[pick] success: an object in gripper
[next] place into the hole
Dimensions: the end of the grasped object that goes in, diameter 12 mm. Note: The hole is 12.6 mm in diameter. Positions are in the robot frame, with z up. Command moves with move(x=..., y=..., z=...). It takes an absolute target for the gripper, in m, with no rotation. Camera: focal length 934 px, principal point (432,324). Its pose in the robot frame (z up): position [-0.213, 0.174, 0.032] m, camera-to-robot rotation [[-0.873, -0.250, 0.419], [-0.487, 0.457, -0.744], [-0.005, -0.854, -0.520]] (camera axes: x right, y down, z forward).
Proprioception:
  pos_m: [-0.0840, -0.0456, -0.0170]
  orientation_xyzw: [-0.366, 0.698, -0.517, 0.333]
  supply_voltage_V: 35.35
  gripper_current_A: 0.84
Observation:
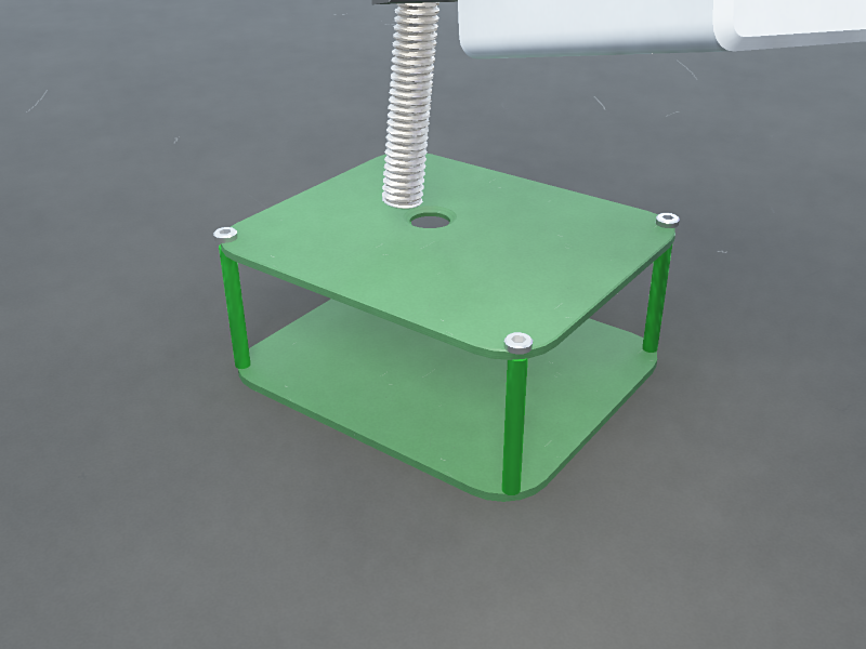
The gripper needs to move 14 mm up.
move(x=-0.0840, y=-0.0456, z=-0.0030)

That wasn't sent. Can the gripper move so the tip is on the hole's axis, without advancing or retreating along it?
move(x=-0.0842, y=-0.0618, z=-0.0170)
